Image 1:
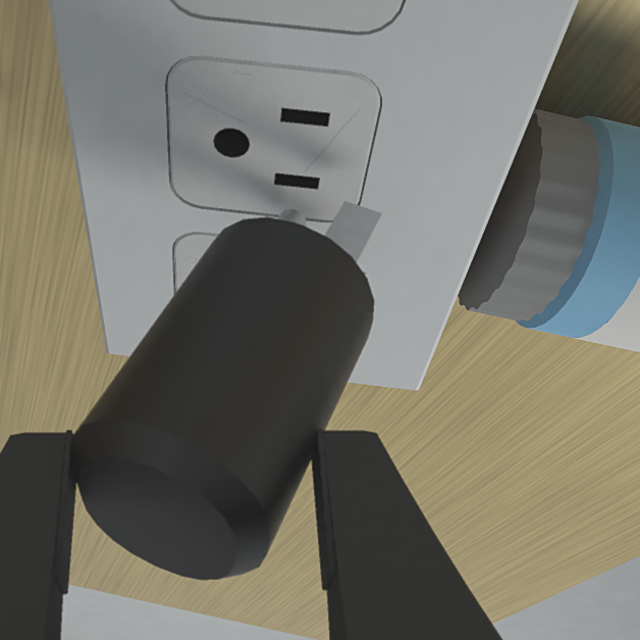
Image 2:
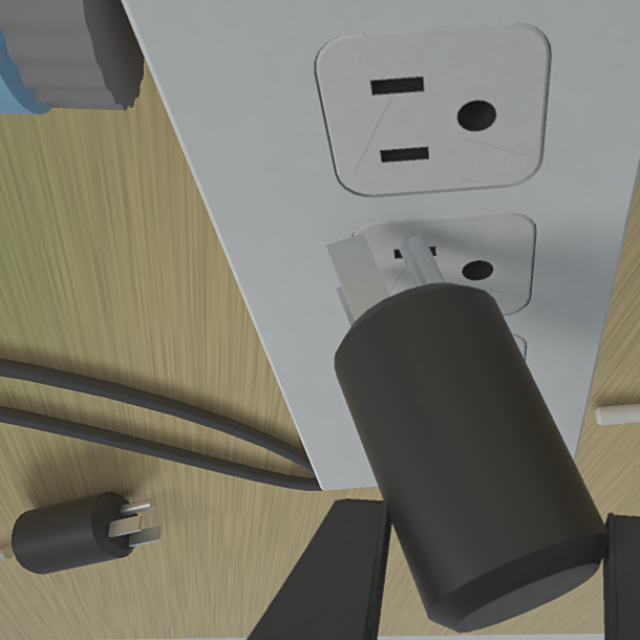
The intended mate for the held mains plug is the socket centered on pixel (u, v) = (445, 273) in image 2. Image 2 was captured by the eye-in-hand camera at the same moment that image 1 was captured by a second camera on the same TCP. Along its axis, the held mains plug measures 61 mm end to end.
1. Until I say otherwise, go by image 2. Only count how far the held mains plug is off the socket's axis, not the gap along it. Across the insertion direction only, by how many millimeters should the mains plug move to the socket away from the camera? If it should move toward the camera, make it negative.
+12 mm
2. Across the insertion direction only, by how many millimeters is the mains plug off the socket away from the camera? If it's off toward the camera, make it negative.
-12 mm
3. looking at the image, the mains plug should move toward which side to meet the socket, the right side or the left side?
the right side
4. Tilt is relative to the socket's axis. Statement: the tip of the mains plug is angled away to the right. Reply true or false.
false
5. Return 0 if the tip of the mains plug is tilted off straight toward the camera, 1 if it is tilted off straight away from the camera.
0
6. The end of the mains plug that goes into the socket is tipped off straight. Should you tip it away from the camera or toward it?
away
